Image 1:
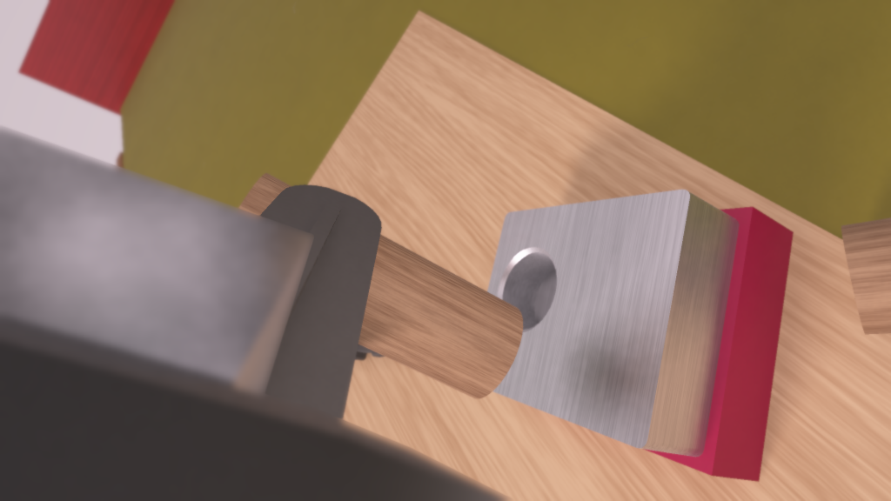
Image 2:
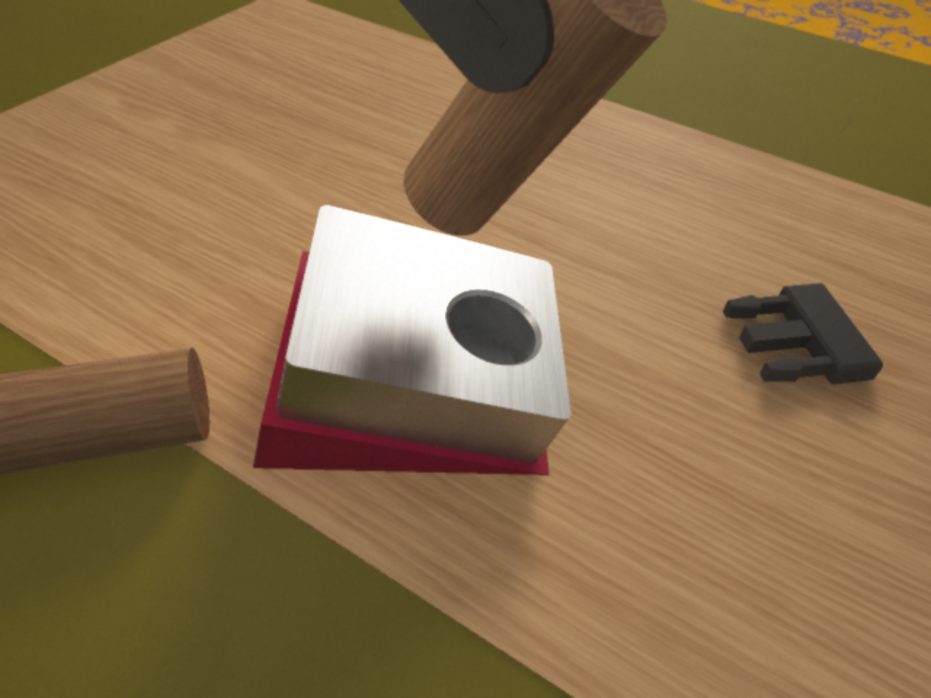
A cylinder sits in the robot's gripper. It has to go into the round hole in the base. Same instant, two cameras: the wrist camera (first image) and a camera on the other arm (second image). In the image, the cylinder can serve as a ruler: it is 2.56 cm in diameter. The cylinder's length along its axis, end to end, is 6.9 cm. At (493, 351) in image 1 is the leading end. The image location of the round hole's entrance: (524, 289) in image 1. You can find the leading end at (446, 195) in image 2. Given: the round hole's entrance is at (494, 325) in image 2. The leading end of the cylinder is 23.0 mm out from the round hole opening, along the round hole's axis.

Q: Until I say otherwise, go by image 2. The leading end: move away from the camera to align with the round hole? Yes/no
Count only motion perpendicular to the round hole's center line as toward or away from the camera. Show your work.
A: Image 2: leading end at (446, 195), round hole at (494, 325)
Image 1: leading end at (493, 351), round hole at (524, 289)
Let g be the gap along the axis, d the offset away from image 2's camera, and s the offset to the right in image 2
s ≈ -26.0 mm
In image 2 it looks 25.4 mm out along the axis: 0.74 g + 0.66 d + 0.06 s = 25.4
In image 1 it looks 17.7 mm across the axis (down is positive): 0.99 d - 0.11 s = 17.7
Solving: g = 23.1 mm, d = 15.0 mm
Answer: No

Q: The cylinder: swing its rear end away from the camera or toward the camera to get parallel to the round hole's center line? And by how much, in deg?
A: Away, 8 degrees

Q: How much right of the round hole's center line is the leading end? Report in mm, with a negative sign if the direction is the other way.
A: -26.0

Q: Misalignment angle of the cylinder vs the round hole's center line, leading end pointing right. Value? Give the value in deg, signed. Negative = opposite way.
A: -15
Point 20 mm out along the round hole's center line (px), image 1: (475, 272)
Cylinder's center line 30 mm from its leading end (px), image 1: (391, 299)
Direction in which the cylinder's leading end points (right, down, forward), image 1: [0.85, 0.47, 0.25]
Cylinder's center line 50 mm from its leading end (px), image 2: (558, 56)
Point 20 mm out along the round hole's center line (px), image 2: (520, 274)
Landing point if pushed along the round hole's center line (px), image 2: (423, 257)
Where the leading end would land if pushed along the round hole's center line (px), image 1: (556, 366)

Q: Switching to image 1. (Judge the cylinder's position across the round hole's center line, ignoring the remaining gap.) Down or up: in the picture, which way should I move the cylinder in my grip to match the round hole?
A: up

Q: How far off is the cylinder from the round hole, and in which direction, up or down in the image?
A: 19.6 mm down
